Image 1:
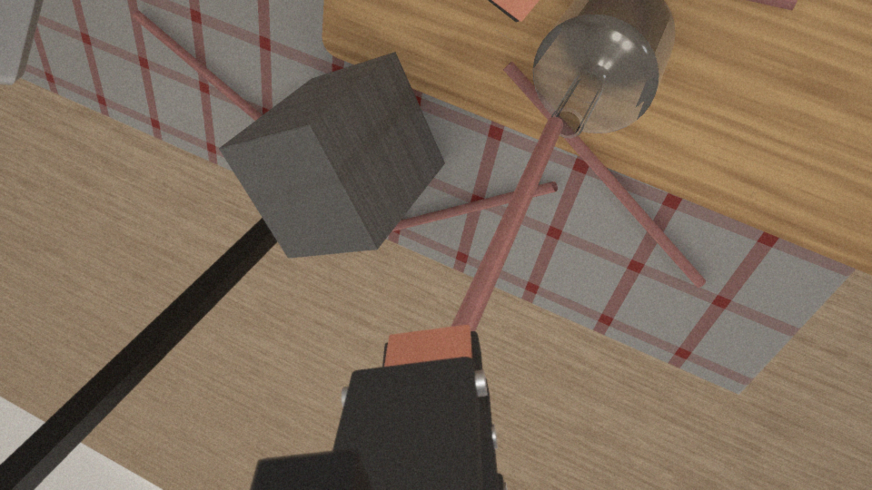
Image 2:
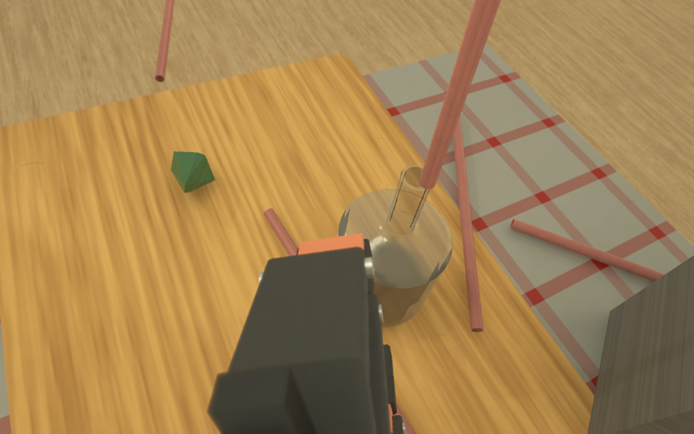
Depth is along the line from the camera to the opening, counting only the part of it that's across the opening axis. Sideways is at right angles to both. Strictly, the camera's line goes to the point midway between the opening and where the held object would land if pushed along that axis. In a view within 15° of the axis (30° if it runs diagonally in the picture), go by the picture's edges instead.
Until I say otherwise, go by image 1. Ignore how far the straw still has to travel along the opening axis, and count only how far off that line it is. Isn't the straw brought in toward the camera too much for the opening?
No
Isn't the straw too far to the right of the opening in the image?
No
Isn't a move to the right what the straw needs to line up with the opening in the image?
Yes
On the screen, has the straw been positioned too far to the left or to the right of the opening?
It has been positioned too far to the left.
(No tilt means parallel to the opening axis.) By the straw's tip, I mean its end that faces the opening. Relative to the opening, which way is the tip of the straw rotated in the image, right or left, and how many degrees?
Left, 4 degrees
